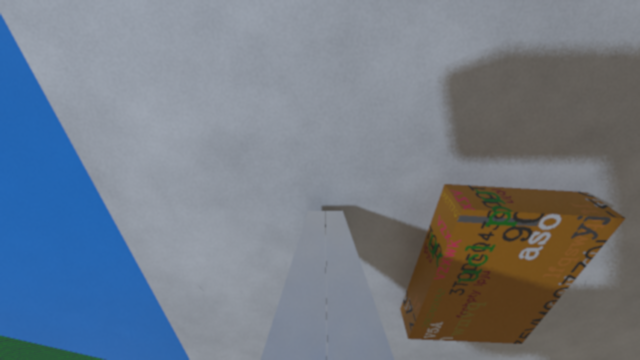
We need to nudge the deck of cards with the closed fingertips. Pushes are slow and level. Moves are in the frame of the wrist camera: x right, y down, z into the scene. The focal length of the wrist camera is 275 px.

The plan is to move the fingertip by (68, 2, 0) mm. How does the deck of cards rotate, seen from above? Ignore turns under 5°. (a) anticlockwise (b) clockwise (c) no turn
b

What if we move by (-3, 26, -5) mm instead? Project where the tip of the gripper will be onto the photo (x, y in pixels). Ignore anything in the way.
(317, 287)

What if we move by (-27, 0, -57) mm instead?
(208, 262)

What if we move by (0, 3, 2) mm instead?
(325, 229)
